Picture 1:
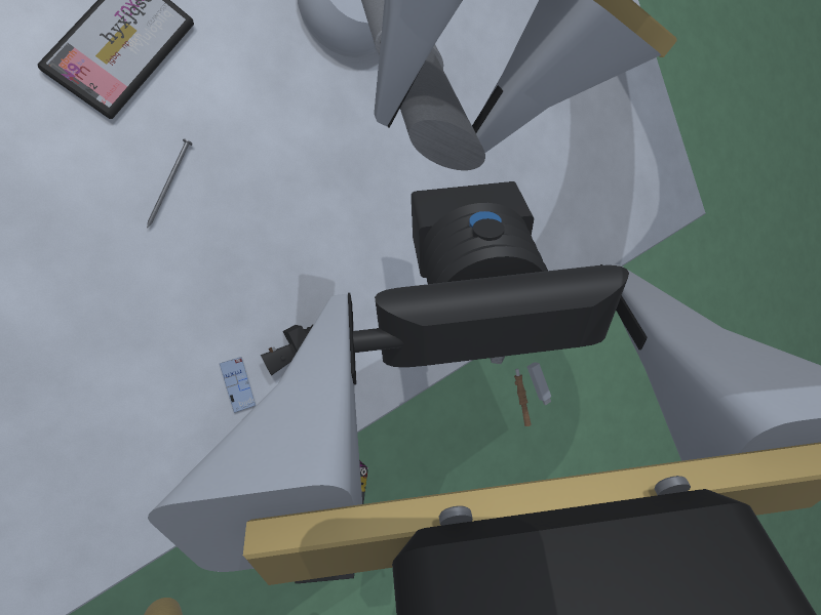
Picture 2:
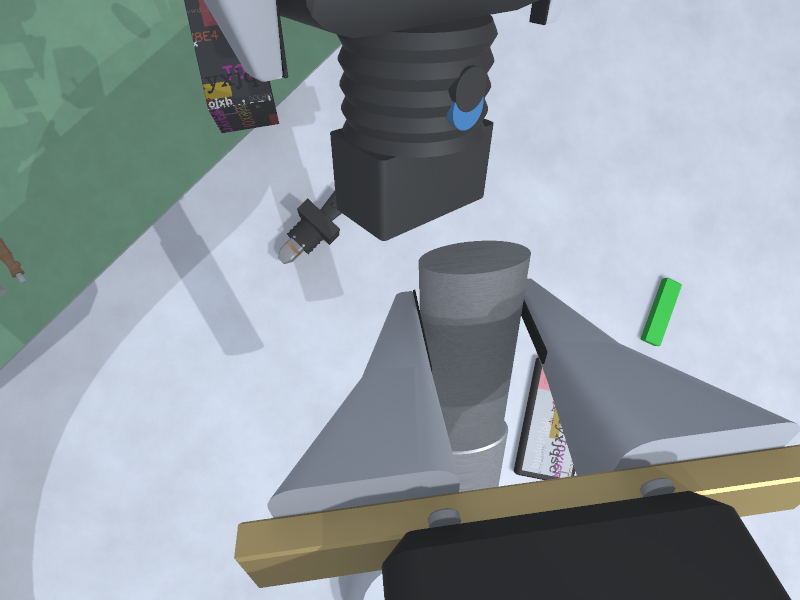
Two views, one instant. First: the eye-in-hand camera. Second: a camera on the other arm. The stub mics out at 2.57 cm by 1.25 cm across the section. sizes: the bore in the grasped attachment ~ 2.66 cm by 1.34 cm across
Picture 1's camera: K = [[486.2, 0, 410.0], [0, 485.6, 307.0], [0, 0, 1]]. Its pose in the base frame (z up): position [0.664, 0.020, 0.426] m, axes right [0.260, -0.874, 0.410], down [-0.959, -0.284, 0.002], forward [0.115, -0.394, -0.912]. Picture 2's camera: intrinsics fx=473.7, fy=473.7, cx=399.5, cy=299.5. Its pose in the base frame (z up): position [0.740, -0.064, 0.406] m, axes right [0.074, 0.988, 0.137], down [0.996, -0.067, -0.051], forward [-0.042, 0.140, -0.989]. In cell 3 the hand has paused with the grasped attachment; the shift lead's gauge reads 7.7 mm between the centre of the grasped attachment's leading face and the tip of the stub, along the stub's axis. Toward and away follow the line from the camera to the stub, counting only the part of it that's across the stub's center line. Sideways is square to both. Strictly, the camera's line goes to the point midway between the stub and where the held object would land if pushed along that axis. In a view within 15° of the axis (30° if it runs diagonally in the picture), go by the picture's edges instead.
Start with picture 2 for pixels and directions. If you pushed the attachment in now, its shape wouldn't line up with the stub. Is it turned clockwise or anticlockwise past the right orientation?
It's turned anticlockwise past it.

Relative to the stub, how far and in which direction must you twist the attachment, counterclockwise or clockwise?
Twist it 33° clockwise.

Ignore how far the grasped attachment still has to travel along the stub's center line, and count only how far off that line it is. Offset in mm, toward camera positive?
-10.6 mm

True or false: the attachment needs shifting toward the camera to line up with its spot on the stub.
True

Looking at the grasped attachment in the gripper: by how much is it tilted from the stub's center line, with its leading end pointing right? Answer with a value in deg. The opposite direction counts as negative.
-3

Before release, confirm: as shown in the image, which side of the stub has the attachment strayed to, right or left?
Left

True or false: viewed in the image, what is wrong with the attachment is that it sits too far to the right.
False
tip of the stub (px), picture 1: x=448, y=146
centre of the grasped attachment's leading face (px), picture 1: x=462, y=211
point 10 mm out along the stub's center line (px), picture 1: x=456, y=164
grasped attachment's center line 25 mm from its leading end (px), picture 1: x=480, y=264
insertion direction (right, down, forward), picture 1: [-0.16, -0.73, 0.67]
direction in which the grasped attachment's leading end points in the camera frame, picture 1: [-0.12, -0.71, 0.70]
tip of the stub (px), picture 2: x=474, y=256
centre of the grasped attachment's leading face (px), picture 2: x=411, y=203
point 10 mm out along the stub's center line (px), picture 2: x=477, y=218
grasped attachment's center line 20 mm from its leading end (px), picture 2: x=414, y=117
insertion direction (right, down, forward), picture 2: [0.05, 0.76, 0.65]
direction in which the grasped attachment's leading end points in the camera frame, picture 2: [-0.01, 0.76, 0.65]
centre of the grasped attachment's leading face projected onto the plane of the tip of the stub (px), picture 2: x=412, y=231
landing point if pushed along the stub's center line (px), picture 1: x=457, y=196

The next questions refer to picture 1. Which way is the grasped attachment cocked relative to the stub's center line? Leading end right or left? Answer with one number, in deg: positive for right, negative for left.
+1
